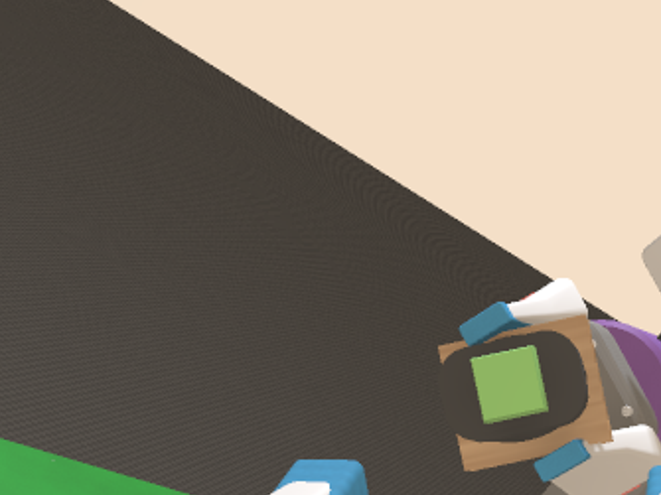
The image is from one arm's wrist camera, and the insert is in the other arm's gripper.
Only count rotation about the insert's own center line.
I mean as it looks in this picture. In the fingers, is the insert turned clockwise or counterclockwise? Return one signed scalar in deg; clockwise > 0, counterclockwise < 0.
+17
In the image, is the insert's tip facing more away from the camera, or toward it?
toward
